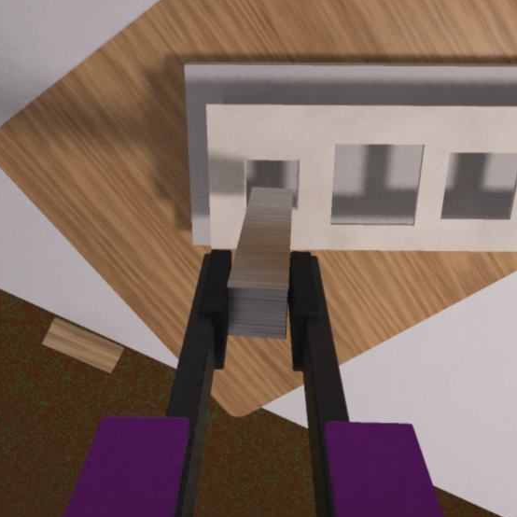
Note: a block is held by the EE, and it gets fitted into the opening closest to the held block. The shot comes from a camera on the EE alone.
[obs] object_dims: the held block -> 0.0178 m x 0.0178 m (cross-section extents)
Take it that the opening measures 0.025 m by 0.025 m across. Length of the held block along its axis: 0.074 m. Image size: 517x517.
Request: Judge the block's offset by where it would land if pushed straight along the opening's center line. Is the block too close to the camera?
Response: No.
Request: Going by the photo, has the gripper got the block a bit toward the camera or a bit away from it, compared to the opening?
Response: A bit away from the camera, 0.9 mm.
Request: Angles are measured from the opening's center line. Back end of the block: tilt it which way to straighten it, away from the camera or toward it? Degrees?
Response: Toward the camera, 2.2°
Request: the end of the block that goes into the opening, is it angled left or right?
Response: right
